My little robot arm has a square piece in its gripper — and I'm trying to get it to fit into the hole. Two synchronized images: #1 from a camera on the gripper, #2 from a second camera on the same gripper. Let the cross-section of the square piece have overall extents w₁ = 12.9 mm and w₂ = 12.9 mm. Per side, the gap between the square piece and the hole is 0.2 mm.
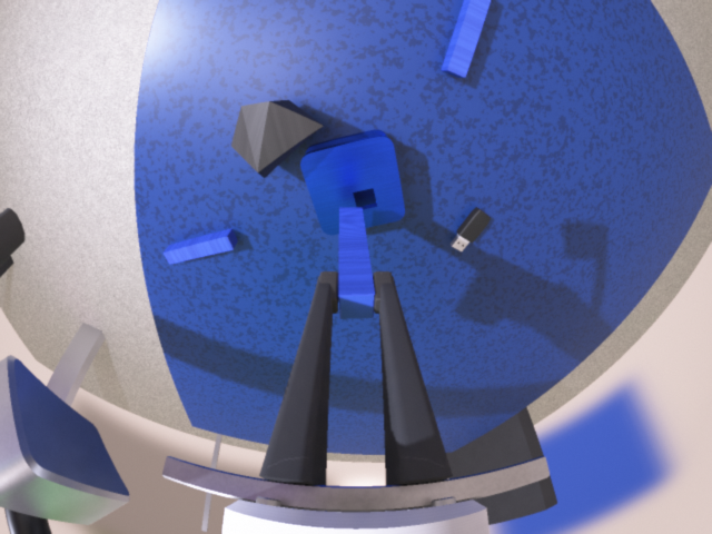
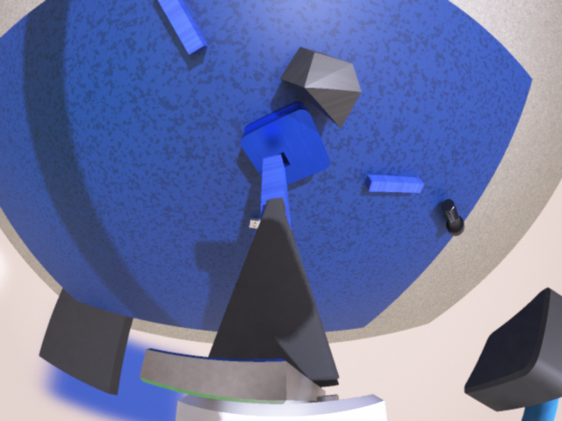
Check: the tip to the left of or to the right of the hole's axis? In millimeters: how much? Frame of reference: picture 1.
Left, 9.9 mm
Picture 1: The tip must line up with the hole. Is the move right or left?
Right
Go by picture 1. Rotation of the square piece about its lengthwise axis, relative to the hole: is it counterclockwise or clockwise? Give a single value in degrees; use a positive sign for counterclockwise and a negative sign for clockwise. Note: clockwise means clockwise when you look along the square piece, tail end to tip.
-13.1
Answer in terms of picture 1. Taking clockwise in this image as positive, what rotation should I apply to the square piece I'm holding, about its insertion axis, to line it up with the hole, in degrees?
-13.1°
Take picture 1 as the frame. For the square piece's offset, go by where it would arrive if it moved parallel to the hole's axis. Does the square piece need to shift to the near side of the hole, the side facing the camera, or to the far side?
near
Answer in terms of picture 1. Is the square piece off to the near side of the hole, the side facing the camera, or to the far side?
far
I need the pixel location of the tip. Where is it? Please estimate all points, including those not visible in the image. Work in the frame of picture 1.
[350, 217]
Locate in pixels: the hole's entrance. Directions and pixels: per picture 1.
[365, 199]
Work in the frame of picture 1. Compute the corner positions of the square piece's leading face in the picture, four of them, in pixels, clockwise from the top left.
[340, 208], [361, 207], [361, 225], [340, 226]
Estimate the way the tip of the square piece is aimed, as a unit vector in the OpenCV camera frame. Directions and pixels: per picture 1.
[-0.05, -0.61, 0.79]
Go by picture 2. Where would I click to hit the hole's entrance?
[279, 161]
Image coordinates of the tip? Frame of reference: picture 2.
[274, 163]
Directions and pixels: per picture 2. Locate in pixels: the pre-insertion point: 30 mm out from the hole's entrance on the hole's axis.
[281, 182]
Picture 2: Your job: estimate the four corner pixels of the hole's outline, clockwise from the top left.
[268, 158], [283, 151], [290, 164], [276, 171]
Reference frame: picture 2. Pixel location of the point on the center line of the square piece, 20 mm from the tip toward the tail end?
[274, 178]
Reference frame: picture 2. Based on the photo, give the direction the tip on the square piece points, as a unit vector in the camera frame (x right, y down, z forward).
[-0.04, -0.66, 0.75]
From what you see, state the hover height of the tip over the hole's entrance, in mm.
18.9 mm
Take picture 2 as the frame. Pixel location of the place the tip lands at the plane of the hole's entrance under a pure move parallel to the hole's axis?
[273, 152]
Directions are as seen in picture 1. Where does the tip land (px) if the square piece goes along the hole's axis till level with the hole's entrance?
[350, 203]
